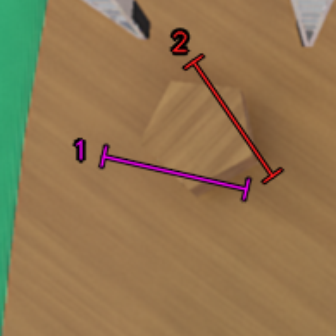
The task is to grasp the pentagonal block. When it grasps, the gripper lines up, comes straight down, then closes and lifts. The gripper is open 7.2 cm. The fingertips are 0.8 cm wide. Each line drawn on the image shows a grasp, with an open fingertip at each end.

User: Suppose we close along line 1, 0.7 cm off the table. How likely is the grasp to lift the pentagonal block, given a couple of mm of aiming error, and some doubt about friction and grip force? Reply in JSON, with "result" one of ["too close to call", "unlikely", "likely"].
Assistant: {"result": "unlikely"}
